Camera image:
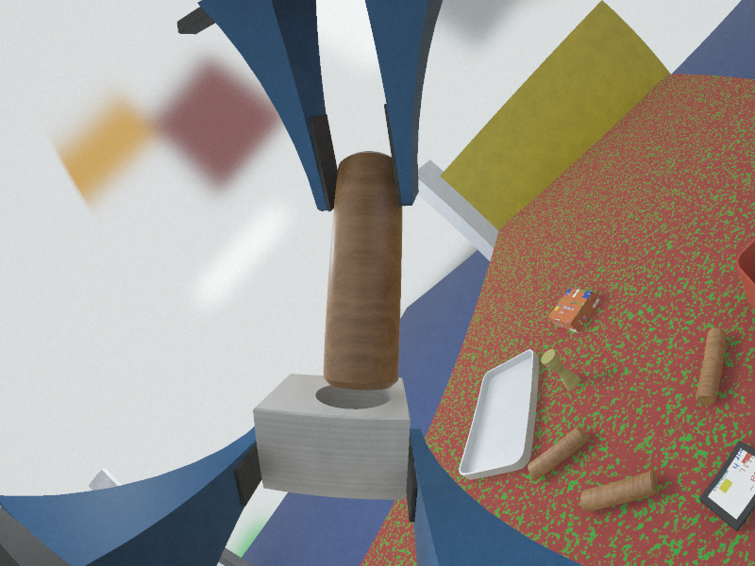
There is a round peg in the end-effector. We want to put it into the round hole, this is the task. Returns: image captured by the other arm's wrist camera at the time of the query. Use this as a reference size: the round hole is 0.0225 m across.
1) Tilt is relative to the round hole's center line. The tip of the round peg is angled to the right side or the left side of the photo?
It is angled to the left side.

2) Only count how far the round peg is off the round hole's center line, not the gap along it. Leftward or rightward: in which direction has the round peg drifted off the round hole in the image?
Rightward

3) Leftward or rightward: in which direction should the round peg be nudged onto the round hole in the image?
Leftward

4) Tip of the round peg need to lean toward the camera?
No

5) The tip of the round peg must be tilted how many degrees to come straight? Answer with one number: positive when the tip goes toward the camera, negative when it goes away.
-10.7°

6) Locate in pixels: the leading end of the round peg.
(360, 385)

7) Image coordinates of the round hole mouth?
(353, 394)

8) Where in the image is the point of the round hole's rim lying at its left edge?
(315, 393)

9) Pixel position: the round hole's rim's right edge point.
(392, 394)

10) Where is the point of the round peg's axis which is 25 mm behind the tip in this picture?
(363, 301)

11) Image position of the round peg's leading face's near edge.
(360, 390)

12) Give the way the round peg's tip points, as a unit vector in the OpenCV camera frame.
[-0.04, 0.98, -0.20]

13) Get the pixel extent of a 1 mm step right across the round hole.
3.4

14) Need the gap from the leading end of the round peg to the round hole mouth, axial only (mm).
2.6

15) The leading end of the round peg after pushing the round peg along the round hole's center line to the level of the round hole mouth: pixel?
(360, 393)
